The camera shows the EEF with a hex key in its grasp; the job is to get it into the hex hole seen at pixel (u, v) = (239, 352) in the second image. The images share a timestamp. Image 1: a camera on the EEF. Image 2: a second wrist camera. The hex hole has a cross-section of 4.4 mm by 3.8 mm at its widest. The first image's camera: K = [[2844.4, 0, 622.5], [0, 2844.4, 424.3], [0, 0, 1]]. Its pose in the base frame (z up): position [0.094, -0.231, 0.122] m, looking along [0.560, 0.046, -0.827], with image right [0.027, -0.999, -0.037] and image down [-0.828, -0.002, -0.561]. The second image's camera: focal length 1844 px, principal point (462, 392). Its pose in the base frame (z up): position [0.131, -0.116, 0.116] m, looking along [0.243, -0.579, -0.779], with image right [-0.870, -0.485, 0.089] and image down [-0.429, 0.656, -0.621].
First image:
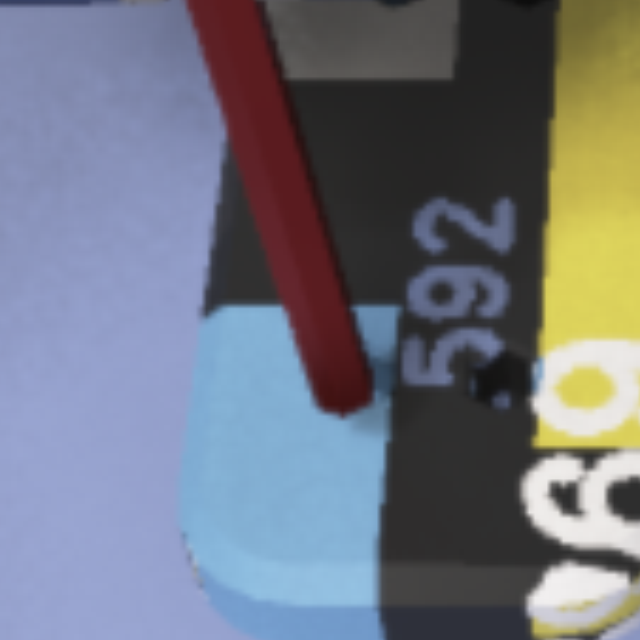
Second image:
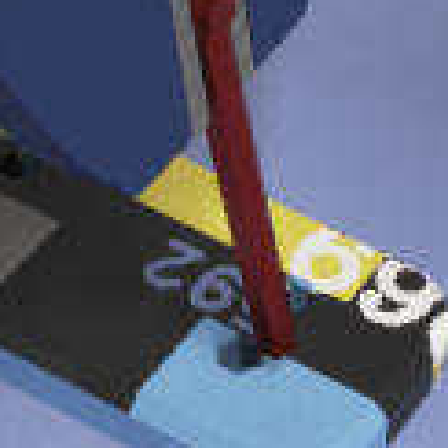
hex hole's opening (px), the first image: (359, 374)
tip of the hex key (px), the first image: (346, 396)
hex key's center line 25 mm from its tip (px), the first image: (248, 76)
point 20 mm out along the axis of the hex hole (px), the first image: (317, 162)
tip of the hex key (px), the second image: (278, 345)
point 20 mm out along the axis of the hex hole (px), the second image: (237, 201)
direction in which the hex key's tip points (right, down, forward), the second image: [0.06, 0.60, 0.80]
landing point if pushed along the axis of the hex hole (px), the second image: (277, 371)
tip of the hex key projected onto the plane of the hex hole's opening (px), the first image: (353, 433)

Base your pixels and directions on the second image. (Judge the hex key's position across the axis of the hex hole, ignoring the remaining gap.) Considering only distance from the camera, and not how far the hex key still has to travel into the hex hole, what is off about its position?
It is too close to the camera

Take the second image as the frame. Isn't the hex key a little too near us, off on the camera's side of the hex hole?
Yes

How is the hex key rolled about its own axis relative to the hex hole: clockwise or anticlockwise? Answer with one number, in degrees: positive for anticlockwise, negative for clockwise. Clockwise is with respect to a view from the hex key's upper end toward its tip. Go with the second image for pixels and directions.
1.9

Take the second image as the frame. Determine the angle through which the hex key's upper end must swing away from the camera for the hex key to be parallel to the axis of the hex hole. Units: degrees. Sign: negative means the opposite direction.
1.0

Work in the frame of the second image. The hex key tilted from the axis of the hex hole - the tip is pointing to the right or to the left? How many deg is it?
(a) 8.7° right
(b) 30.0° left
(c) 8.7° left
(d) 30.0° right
a

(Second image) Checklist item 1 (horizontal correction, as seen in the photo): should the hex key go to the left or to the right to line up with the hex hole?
Left

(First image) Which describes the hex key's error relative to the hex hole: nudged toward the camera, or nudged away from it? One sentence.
It's nudged toward the camera.

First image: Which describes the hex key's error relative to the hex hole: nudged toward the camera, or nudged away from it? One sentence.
It's nudged toward the camera.
